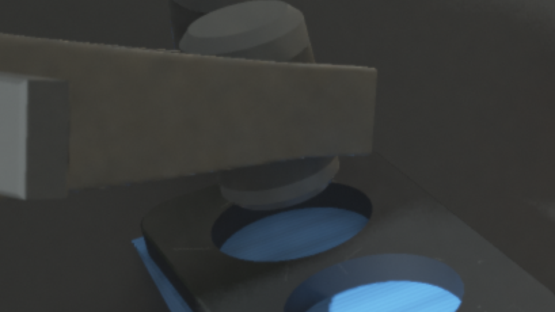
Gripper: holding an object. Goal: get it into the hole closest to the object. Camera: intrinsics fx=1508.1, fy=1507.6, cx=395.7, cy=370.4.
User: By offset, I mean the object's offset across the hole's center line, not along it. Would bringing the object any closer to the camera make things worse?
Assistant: Yes
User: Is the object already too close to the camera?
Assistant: Yes
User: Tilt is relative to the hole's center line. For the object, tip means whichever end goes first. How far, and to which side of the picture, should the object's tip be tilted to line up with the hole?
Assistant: 3° to the left
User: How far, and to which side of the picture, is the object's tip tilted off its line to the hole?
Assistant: 3° to the right
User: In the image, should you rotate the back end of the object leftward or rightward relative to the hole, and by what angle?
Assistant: Rightward, 3°
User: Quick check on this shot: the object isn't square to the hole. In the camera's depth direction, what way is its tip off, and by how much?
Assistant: Toward the camera, 3°
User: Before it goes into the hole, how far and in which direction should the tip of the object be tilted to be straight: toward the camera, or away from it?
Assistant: 3° away from the camera
